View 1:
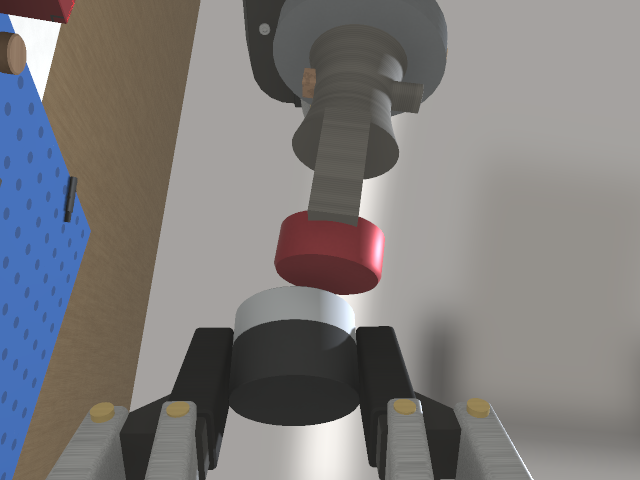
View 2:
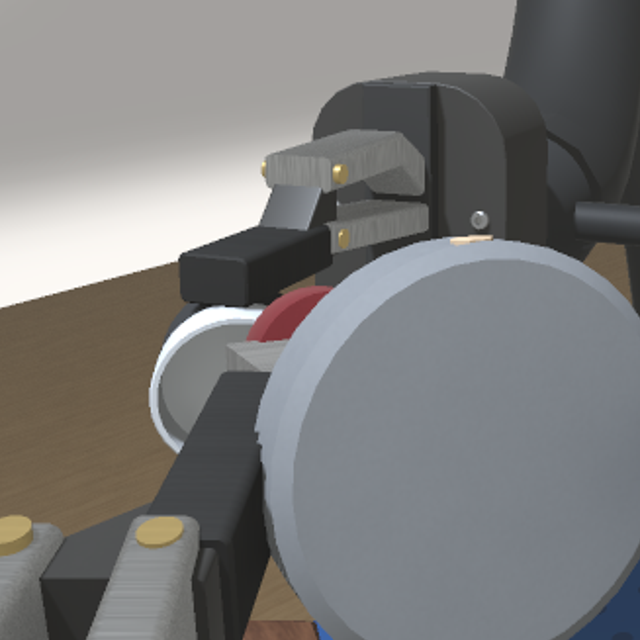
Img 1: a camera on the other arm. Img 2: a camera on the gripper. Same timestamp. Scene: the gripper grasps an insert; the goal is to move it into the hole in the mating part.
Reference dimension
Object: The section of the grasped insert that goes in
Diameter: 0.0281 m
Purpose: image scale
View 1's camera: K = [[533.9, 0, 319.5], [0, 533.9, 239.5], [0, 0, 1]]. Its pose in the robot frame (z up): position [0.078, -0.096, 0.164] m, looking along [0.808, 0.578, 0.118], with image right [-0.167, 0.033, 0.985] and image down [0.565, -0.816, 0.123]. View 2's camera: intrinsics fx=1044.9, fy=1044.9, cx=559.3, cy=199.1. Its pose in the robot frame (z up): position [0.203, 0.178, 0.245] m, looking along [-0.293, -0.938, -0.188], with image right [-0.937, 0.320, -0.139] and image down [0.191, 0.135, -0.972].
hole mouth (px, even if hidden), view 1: (295, 318)
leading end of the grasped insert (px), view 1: (326, 276)
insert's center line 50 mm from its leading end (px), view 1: (349, 121)
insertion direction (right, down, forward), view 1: [0.02, 0.78, -0.63]
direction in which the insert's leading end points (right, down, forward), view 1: [-0.14, 0.89, -0.43]
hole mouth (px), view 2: (237, 396)
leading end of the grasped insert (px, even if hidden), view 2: (314, 356)
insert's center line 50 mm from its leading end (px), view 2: (401, 407)
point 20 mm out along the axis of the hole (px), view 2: (234, 437)
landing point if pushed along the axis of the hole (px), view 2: (313, 350)
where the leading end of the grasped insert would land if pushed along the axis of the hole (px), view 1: (327, 288)

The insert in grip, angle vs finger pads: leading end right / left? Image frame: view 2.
left

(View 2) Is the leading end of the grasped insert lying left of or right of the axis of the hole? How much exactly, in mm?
right, 14.5 mm

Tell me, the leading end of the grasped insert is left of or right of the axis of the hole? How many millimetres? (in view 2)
right, 14.5 mm

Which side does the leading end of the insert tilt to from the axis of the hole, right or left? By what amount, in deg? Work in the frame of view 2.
left, 13 degrees

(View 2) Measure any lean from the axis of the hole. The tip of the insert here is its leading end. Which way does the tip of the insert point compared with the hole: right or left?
Left

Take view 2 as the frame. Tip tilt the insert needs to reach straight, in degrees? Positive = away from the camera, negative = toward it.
-10°

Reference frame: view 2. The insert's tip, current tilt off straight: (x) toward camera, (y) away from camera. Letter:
y

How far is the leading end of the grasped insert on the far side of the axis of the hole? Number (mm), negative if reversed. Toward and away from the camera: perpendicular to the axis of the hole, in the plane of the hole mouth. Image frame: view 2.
-8.7

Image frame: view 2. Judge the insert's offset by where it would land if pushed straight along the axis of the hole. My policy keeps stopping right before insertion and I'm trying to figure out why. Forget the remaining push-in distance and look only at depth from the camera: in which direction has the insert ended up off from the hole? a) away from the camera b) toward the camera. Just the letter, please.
b
